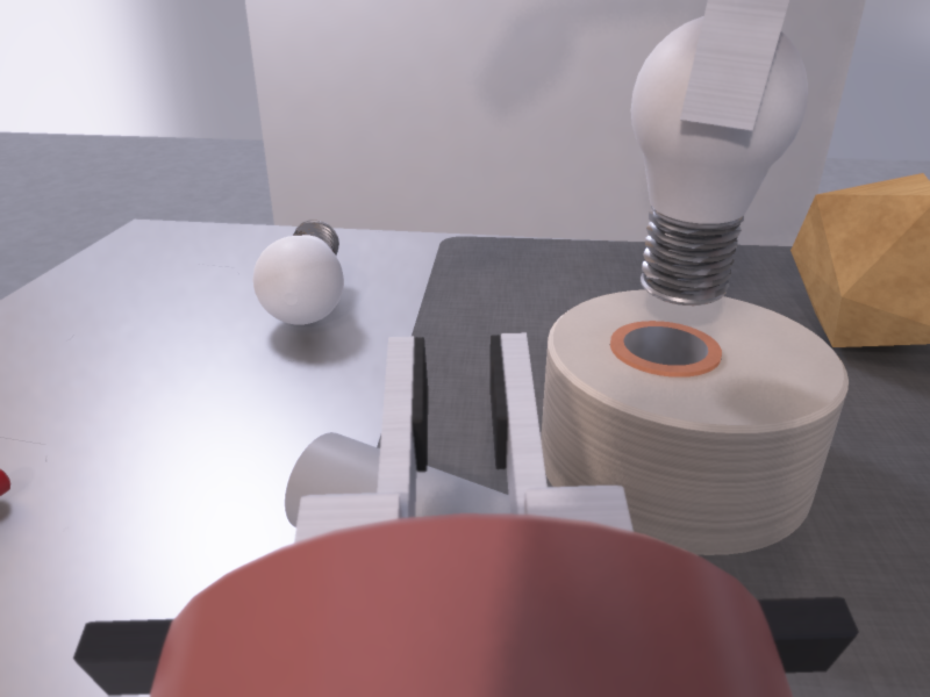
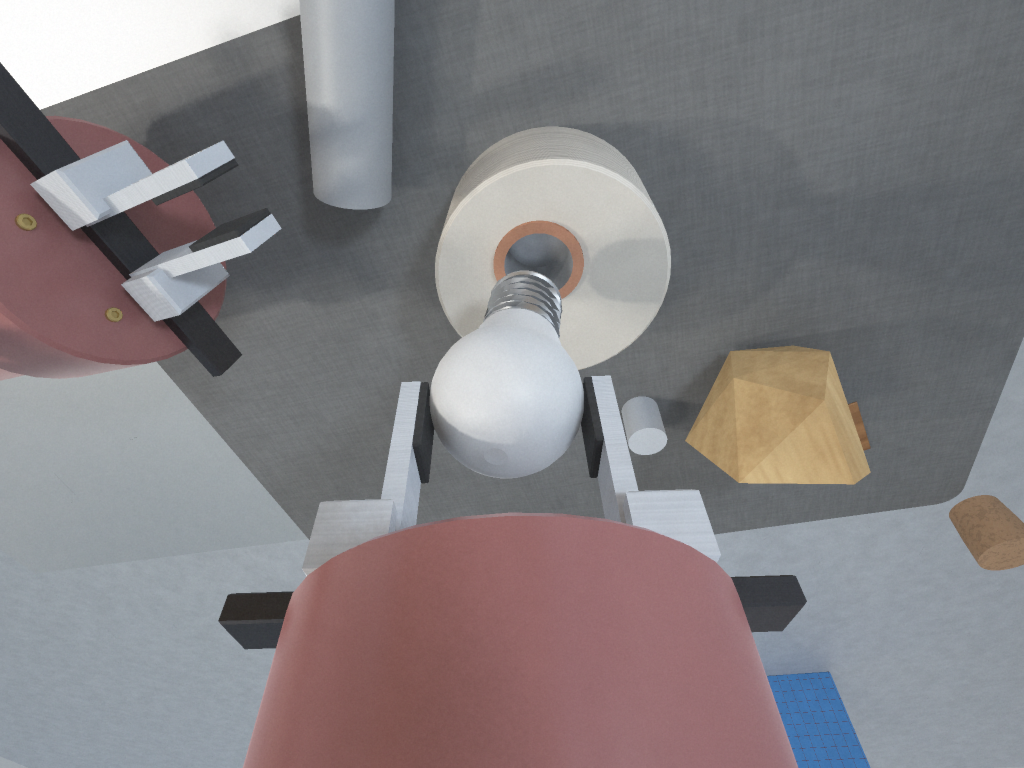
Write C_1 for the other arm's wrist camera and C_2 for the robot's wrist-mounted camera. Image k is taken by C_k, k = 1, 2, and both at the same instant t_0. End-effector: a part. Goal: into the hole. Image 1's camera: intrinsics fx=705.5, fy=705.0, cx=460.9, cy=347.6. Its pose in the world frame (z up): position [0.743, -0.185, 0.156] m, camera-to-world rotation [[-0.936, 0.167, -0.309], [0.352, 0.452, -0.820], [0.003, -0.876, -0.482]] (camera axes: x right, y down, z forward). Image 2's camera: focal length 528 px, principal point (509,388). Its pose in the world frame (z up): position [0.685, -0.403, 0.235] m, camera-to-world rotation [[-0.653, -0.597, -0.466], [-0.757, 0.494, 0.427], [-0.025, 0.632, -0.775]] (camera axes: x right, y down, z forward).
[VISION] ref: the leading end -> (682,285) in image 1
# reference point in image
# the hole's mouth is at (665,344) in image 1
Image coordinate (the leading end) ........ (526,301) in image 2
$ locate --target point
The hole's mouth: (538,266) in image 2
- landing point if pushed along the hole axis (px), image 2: (526,271)

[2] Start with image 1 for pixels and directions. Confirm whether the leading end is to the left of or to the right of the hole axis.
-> right

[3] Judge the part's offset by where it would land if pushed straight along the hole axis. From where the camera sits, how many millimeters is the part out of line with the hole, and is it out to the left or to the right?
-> 2 mm, to the right
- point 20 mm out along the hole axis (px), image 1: (674,288)
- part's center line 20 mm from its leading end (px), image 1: (693,224)
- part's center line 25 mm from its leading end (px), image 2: (518,341)
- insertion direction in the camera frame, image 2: [0.02, -0.63, 0.77]
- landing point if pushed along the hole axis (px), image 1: (671,352)

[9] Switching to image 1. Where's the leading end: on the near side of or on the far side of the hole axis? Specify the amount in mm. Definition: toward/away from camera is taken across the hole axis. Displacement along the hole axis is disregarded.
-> near side, 5 mm

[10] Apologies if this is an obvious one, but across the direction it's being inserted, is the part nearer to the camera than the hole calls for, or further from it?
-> nearer

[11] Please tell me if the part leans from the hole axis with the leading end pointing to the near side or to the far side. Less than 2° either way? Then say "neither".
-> far side

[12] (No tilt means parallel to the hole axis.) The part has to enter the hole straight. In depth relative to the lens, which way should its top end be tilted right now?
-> Away from the lens
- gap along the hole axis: 23 mm
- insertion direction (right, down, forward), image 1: [0.00, 0.88, 0.48]

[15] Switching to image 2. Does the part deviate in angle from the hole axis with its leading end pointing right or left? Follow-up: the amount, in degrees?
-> right, 6°

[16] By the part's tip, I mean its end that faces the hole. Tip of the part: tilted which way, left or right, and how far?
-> 6° to the right
